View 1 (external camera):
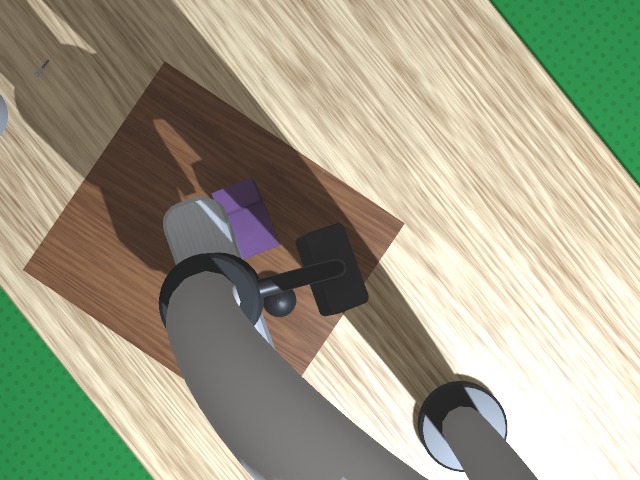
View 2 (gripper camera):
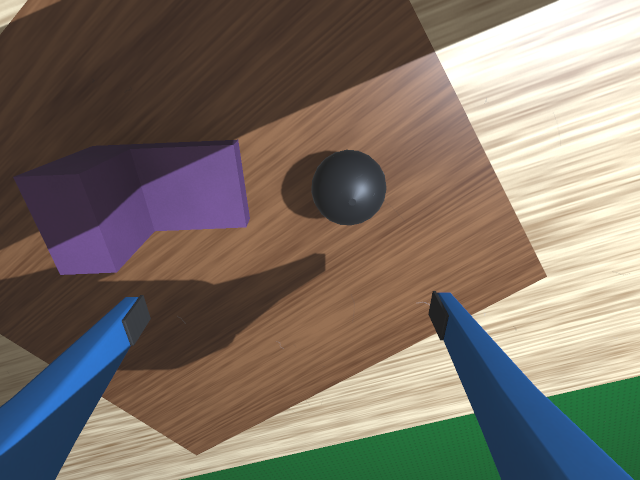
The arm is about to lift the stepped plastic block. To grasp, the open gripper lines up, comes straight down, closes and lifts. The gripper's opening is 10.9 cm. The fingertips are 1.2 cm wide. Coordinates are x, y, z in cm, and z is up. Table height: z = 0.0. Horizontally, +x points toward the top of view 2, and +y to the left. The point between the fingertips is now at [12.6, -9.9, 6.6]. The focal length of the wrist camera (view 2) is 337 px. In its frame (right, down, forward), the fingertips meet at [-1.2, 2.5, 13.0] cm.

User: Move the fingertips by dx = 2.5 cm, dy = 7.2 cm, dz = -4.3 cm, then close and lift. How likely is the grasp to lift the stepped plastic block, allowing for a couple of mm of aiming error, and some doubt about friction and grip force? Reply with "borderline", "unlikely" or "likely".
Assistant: likely

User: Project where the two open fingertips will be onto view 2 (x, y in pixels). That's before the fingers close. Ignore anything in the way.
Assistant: [17, 205] and [255, 203]

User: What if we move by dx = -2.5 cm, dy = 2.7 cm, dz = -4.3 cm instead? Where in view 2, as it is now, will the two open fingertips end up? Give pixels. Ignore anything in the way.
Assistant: [142, 292] and [348, 289]

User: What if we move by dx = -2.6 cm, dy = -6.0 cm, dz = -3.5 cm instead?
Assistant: [306, 301] and [516, 298]

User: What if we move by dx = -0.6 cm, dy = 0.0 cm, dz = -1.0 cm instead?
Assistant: [161, 303] and [420, 299]

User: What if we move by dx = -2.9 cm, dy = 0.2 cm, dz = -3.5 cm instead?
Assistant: [186, 307] and [397, 304]

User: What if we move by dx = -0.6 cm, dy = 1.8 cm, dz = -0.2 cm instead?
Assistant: [108, 316] and [382, 312]
